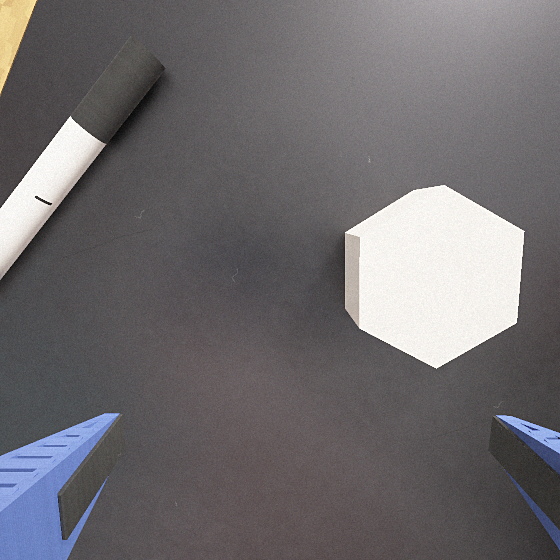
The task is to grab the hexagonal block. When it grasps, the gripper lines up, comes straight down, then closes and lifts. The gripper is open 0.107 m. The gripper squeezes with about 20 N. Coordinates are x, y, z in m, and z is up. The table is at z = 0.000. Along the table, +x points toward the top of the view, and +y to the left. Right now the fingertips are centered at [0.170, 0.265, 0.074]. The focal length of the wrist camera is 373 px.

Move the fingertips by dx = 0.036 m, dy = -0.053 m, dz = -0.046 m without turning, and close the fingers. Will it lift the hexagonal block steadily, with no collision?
Yes.

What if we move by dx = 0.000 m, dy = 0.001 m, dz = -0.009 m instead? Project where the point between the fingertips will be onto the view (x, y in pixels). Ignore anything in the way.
[302, 415]

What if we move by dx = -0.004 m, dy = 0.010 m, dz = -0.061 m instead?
[275, 362]

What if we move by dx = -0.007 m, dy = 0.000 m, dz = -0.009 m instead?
[305, 435]

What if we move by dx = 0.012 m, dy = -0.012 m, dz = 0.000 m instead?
[351, 392]

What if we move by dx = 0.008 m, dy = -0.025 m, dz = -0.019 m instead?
[378, 377]

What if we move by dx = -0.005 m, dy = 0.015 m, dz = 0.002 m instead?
[258, 451]

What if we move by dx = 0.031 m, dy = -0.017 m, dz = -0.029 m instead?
[350, 303]
